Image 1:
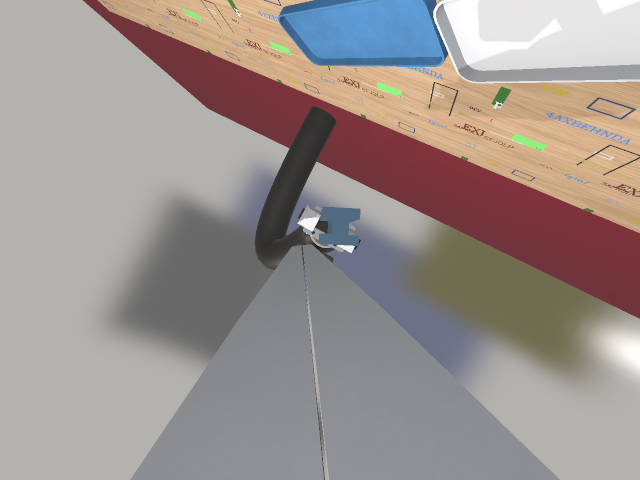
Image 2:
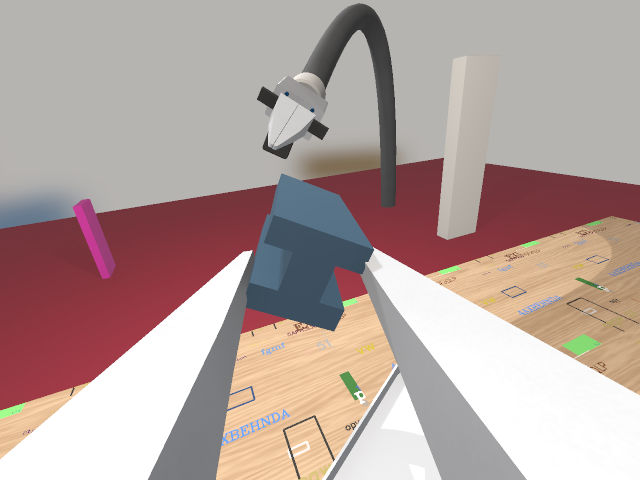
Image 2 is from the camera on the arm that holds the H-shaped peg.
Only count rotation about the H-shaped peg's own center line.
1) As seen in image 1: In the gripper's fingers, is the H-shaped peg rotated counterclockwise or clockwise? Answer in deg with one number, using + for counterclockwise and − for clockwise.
+26.0
